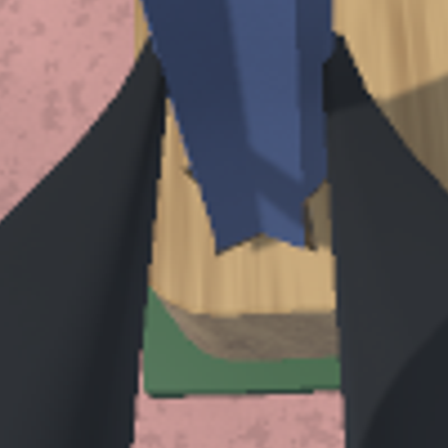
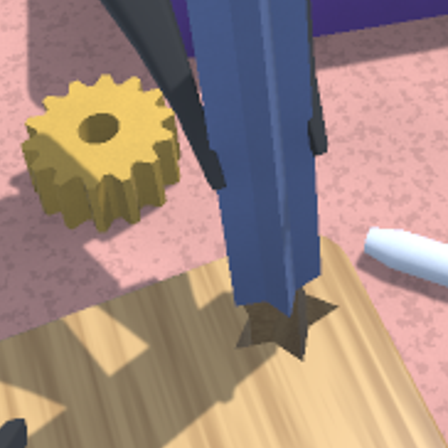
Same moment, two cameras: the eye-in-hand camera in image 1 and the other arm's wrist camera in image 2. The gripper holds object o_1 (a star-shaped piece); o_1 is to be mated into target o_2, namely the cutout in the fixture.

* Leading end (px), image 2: (274, 278)
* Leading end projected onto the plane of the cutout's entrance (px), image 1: (263, 210)
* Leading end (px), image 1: (260, 196)
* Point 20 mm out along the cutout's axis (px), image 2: (275, 241)
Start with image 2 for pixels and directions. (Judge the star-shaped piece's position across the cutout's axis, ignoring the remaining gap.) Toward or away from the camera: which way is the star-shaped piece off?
Away from the camera
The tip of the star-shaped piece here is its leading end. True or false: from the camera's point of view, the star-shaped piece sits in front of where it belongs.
False
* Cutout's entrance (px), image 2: (281, 312)
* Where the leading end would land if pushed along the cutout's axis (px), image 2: (276, 300)
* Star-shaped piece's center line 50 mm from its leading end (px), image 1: (237, 34)
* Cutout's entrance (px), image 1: (263, 190)
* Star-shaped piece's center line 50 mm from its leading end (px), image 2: (250, 65)
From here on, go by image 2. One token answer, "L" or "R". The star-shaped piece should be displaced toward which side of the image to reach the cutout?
R
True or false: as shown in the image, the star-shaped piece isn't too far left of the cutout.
False
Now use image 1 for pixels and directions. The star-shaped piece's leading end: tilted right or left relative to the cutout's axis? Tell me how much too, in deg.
Left, 1°
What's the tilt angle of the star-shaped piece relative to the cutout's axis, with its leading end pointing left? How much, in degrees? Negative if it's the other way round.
1
